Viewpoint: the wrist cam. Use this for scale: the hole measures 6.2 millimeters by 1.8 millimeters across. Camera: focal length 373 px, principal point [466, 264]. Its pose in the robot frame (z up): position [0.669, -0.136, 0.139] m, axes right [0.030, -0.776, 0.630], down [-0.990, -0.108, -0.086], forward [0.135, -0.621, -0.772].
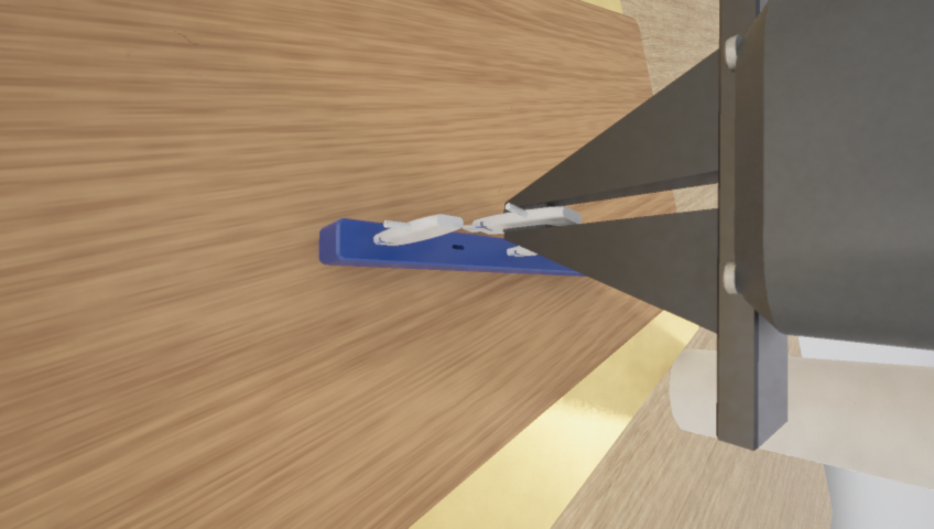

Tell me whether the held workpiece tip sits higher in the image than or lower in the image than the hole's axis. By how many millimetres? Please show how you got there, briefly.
Leading end at [467, 228], hole at [458, 247]
Gap along the axis ≈ 12.2 mm
Pushed straight in, it lands at [448, 233]
Its miss has a component of 15.2 px up in the image
Scale that way ≈ 2.49 px/mm
Offset = 15.2 / 2.49 = 6.1 mm
Answer: higher, 6.1 mm
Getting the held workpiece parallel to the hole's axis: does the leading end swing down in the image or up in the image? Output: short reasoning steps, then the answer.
Leading end at [467, 228]
30 mm back along its center line: [528, 221]
If it were straight, that would be at [528, 213]
The difference has a component of 7.3 px down in the image
At about 3.22 px/mm, that's 7.3 / 3.22 = 2.3 mm
Its back end leans asin(2.3 / 30) = 4° that way, so its leading end points up in the image
Answer: down
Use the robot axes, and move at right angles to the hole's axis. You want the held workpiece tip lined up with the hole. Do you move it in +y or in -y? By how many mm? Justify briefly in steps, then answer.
Move down in the image ≈ 6.1 mm, along [-0.95, -0.32, 0.00]
Move away from the camera ≈ 3.2 mm, along [0.32, -0.95, 0.00]
y: 6.1 × -0.32 + 3.2 × -0.95 = -5.0 mm
Answer: -y, 5.0 mm
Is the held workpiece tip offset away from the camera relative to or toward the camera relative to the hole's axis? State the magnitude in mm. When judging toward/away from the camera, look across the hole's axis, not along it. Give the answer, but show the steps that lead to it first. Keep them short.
Leading end at [467, 228], hole at [458, 247]
Gap along the axis ≈ 12.2 mm
Pushed straight in, it lands at [448, 233]
Its miss has a component of 6.3 px toward the camera
Scale that way ≈ 1.95 px/mm
Offset = 6.3 / 1.95 = 3.2 mm
Answer: toward, 3.2 mm
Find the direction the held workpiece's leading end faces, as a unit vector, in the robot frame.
[0.08, 0.00, -1.00]
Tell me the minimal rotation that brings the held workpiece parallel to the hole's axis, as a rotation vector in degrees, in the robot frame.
[0, 5, 0]
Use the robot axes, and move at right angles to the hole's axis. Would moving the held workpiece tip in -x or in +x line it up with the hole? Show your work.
Move down in the image ≈ 6.1 mm, along [-0.95, -0.32, 0.00]
Move away from the camera ≈ 3.2 mm, along [0.32, -0.95, 0.00]
x: 6.1 × -0.95 + 3.2 × 0.32 = -4.8 mm
Answer: -x
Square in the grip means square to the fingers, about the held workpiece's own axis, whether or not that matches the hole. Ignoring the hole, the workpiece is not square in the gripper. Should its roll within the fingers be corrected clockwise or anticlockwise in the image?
Anticlockwise
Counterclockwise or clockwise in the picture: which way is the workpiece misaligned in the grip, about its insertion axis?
clockwise
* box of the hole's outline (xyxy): [452, 244, 464, 249]
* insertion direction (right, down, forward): [-0.63, 0.09, 0.77]
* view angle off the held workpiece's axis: 39°
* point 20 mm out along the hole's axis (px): [491, 240]
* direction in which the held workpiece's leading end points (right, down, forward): [-0.63, 0.01, 0.78]
